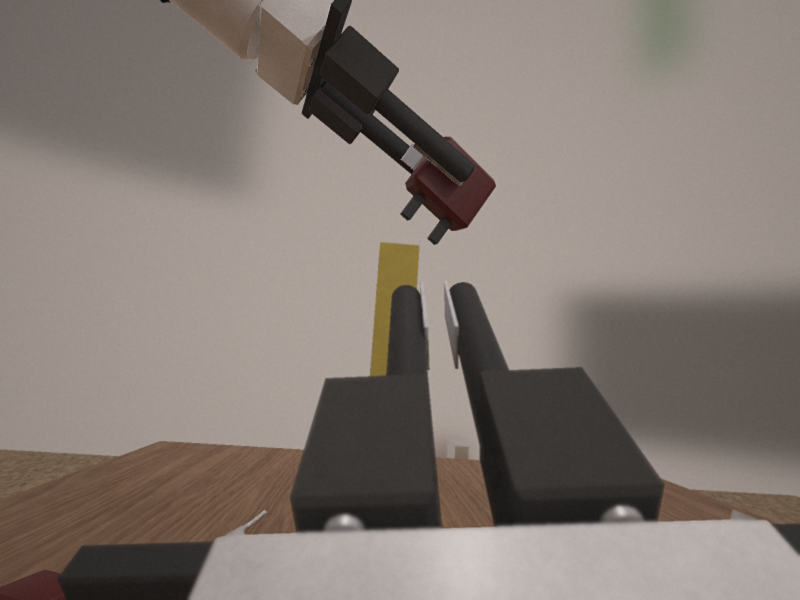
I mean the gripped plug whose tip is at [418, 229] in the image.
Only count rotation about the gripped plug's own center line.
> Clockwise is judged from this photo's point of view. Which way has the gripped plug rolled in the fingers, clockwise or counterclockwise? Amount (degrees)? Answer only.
4 degrees clockwise

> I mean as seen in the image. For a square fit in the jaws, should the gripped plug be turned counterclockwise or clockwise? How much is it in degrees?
4 degrees counterclockwise

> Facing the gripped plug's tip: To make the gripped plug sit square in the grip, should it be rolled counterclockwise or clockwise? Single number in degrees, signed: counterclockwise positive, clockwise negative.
4

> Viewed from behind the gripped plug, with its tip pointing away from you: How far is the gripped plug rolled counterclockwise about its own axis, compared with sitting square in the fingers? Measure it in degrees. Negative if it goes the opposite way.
4
